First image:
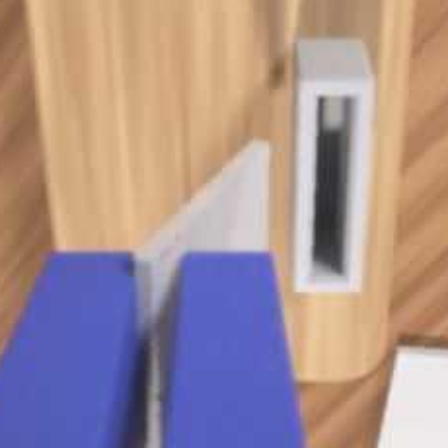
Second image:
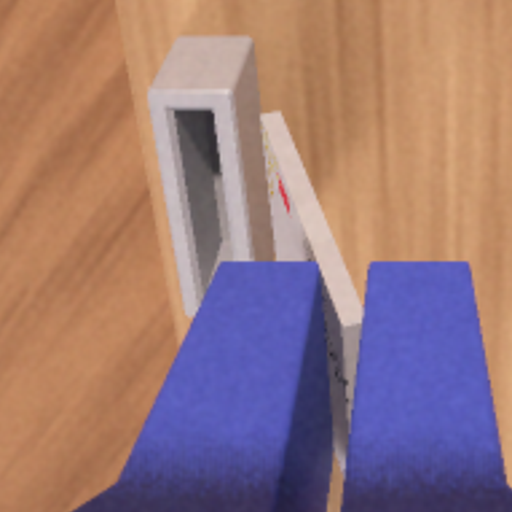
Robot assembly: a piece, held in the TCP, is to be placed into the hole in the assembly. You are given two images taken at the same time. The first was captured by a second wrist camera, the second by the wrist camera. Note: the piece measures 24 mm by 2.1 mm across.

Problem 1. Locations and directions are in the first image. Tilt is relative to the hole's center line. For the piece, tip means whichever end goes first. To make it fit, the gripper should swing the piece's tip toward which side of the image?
Left
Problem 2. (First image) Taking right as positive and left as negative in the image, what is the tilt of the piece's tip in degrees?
19°
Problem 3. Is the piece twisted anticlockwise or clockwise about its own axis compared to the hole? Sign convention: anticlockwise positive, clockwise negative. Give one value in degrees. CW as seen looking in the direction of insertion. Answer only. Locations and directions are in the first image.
0
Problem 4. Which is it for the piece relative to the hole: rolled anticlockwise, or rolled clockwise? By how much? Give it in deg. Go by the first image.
0°
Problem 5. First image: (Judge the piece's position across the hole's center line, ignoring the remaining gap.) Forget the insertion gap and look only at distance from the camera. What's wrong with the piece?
Too far from the camera.
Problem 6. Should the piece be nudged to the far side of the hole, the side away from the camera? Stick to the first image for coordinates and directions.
No
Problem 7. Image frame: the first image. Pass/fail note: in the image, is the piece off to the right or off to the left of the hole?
Off to the left
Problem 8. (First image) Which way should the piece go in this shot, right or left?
It should go right.
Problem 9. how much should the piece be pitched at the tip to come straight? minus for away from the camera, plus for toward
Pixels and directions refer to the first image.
+7°
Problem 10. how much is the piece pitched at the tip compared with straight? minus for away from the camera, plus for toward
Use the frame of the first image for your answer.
-7°
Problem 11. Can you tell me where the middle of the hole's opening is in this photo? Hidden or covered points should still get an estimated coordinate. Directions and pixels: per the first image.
(331, 193)
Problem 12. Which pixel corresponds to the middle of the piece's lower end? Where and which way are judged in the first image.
(260, 229)
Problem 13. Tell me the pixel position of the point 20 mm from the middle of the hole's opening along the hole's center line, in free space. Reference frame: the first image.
(345, 284)
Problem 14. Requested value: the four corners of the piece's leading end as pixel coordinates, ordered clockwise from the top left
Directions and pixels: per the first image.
(253, 139), (270, 141), (266, 313), (250, 310)
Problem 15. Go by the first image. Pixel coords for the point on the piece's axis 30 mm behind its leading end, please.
(156, 358)
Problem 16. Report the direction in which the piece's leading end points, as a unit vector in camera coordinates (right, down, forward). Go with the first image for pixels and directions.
[0.34, -0.37, 0.87]
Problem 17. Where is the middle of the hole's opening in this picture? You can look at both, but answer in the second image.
(206, 212)
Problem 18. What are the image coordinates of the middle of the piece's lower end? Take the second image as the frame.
(279, 203)
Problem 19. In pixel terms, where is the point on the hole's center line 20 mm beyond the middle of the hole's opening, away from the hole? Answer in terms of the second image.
(166, 328)
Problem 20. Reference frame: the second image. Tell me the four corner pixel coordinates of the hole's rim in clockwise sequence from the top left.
(171, 111), (211, 111), (238, 302), (202, 302)
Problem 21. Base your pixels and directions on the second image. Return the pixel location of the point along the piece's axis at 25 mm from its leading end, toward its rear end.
(339, 364)
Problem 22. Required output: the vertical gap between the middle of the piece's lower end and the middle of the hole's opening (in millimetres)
3.2 mm
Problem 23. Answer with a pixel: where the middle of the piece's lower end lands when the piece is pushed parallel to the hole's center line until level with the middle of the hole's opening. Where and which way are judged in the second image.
(283, 187)
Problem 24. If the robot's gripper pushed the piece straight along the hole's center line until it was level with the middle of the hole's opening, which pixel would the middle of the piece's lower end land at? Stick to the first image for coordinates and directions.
(260, 216)
